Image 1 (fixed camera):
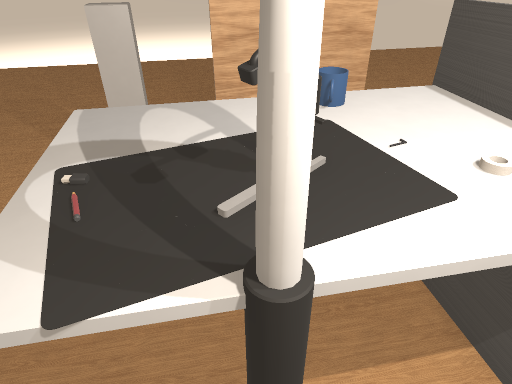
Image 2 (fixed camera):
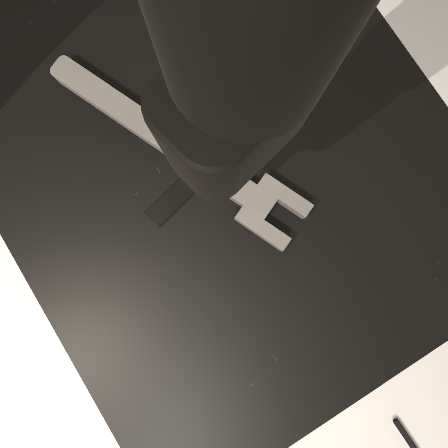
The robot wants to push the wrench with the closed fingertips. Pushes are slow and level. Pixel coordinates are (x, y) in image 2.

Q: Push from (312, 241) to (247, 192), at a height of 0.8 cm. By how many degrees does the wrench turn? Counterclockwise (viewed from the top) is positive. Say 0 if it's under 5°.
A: 0
